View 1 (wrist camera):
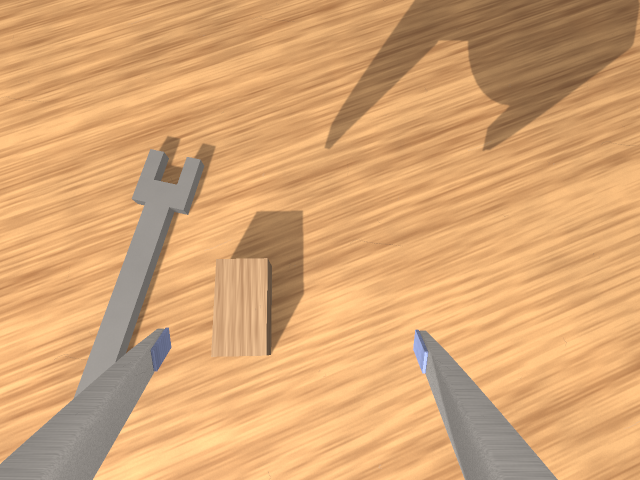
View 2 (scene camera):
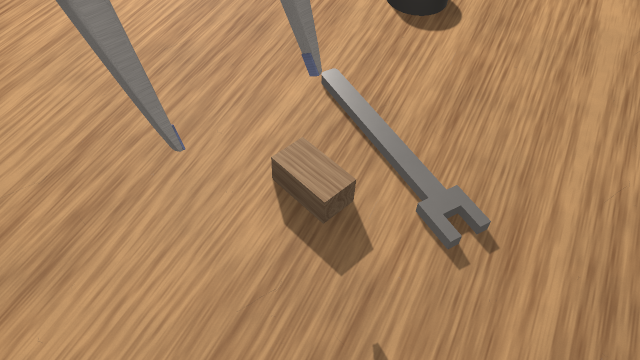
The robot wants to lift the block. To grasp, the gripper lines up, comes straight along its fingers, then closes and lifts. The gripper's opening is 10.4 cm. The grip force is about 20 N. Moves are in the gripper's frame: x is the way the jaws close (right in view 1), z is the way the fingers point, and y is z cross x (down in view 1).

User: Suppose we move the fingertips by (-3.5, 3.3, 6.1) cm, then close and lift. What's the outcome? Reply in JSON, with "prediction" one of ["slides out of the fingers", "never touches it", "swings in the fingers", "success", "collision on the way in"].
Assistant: {"prediction": "success"}
